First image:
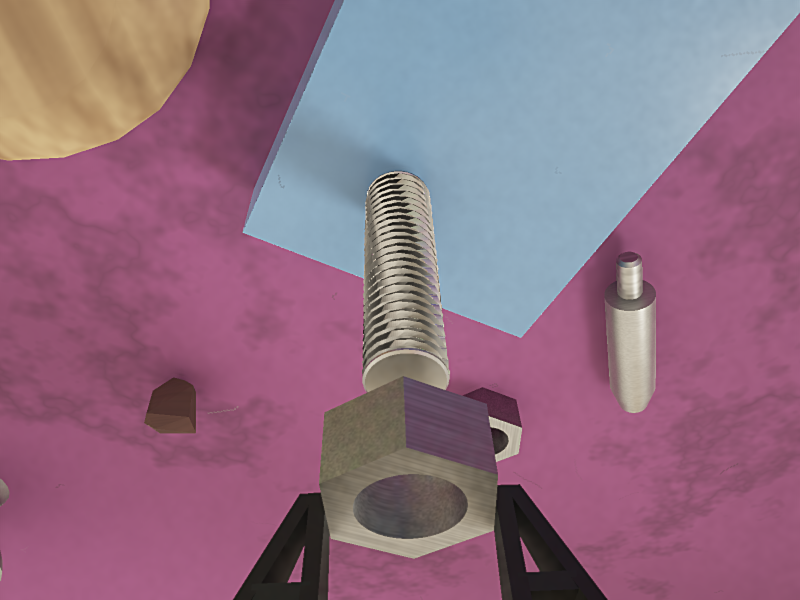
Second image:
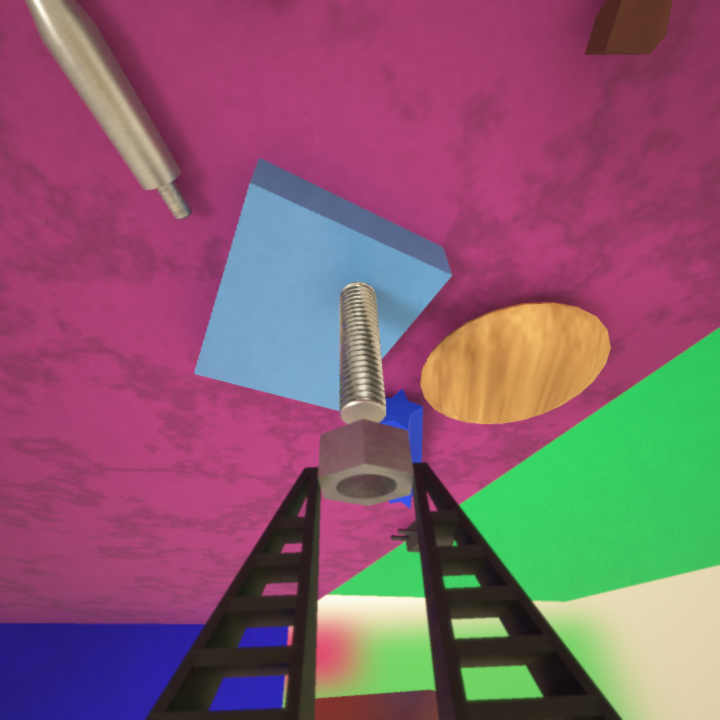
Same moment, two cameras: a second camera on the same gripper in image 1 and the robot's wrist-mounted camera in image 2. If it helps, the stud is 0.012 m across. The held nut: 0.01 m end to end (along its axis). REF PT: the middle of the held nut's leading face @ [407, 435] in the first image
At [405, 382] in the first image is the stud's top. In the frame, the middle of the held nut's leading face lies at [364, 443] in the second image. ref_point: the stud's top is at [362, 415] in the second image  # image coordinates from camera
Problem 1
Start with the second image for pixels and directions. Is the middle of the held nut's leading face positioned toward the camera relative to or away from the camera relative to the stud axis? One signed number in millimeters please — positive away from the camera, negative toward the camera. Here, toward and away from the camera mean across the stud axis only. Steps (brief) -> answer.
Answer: The second image: leading end at [364, 443], stud at [362, 415]
The first image: leading end at [407, 435], stud at [405, 382]
Let g be the gap along the axis, d the offset away from the second image's camera, and s the offset to the right in the second image
s ≈ 0.1 mm
In the second image it looks 6.5 mm out along the axis: 0.84 g + 0.54 d = 6.5
In the first image it looks 6.6 mm out along the axis: 0.74 g - 0.68 d = 6.6
Solving: g = 8.2 mm, d = -0.8 mm
Final answer: -0.8
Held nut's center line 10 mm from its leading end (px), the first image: [410, 506]
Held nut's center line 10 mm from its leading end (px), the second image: [366, 486]
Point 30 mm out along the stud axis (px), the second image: [368, 547]
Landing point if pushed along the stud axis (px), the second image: [363, 413]
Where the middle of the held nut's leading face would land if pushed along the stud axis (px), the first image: [405, 386]
